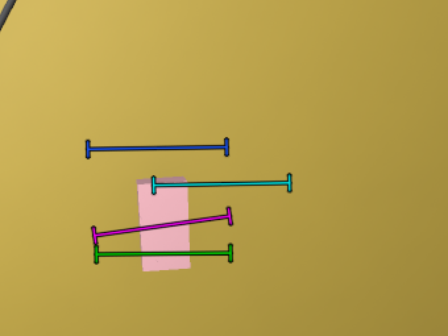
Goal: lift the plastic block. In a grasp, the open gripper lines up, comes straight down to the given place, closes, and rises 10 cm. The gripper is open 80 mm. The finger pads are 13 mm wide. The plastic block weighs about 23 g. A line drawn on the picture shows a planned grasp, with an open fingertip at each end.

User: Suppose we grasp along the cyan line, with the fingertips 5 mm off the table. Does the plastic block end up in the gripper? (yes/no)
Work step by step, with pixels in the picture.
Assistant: Open fingertips: (153, 185) and (289, 182)
Way in: a finger hits the plastic block at (140, 184).
Answer: no
